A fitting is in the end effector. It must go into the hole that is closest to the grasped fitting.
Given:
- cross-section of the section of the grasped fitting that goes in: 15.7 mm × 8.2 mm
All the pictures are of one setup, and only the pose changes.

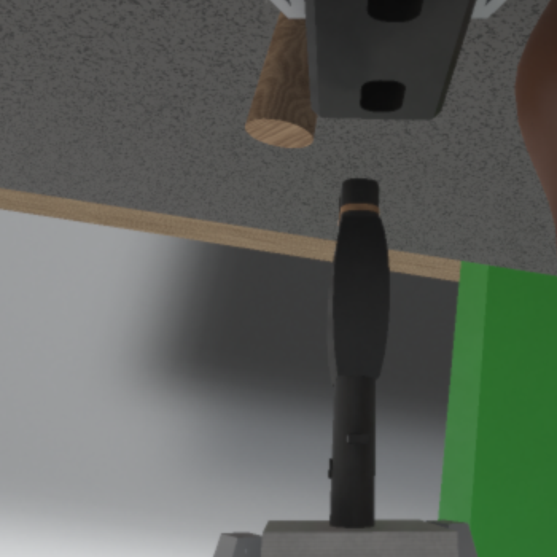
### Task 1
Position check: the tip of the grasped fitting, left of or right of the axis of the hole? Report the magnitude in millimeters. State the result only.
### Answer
5.2 mm left
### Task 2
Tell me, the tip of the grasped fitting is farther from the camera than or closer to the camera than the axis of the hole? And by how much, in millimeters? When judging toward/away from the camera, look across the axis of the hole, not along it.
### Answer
1.4 mm farther
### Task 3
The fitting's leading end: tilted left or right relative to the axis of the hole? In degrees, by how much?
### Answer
0°
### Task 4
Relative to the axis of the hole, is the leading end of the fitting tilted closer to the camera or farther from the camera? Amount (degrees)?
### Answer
2° farther
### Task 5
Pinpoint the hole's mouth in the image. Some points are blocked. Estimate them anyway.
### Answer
(382, 96)
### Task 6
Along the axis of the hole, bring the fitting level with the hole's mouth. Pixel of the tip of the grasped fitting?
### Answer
(360, 99)
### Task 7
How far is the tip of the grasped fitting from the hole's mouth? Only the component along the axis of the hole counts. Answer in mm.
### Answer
22.3 mm

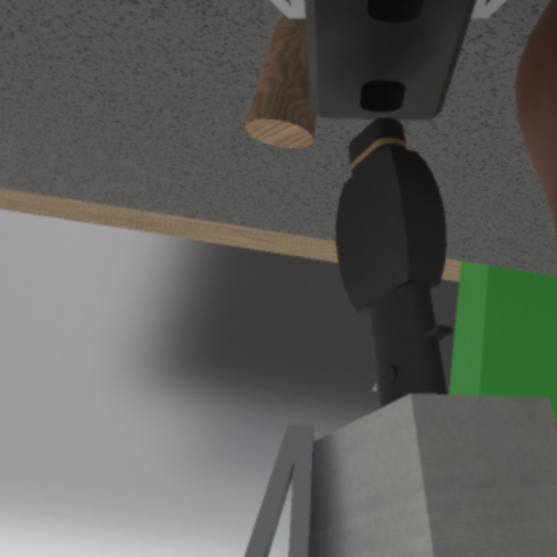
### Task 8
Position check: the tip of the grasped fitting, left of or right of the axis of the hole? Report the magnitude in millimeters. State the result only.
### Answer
1.6 mm left
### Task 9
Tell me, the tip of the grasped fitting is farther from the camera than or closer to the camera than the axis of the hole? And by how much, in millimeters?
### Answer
4.3 mm farther
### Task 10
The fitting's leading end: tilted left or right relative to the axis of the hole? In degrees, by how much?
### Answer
7° left
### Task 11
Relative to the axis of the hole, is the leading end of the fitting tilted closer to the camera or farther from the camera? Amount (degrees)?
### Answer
9° farther
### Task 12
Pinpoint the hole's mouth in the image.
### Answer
(382, 96)
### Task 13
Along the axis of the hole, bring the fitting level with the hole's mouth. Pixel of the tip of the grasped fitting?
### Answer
(375, 104)
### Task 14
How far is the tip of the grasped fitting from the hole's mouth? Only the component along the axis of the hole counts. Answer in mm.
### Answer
7.9 mm

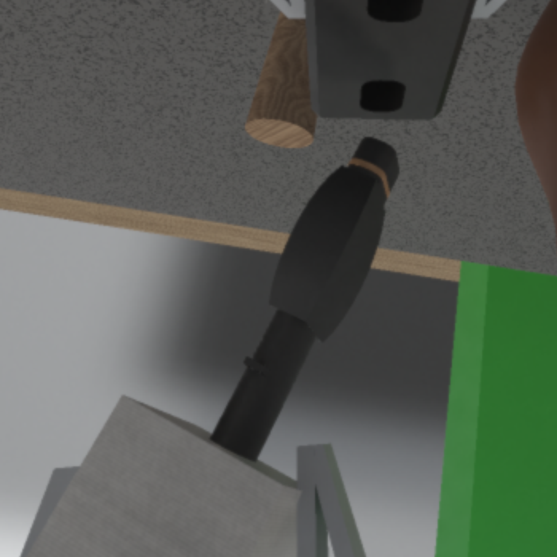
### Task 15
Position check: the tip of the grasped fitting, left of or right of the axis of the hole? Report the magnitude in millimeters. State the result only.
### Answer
0.0 mm
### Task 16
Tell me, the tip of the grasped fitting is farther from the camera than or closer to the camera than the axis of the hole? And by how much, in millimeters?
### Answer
5.1 mm closer
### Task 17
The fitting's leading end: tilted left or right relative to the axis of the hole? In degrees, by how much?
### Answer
25° right
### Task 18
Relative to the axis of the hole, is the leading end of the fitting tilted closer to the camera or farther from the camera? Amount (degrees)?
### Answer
2° farther
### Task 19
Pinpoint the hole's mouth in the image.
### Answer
(382, 96)
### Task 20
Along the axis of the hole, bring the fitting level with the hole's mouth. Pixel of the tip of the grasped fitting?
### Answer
(382, 87)
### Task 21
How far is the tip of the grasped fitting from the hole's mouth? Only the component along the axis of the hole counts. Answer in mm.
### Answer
16.4 mm
